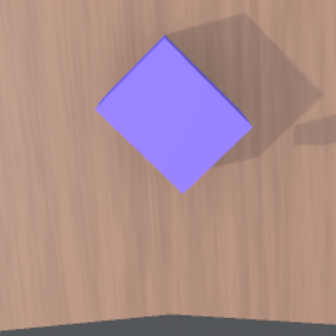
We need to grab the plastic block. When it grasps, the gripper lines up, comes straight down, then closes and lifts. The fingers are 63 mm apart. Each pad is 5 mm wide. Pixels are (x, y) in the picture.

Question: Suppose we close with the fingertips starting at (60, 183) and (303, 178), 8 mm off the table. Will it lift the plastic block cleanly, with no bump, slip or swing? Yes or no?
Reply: No
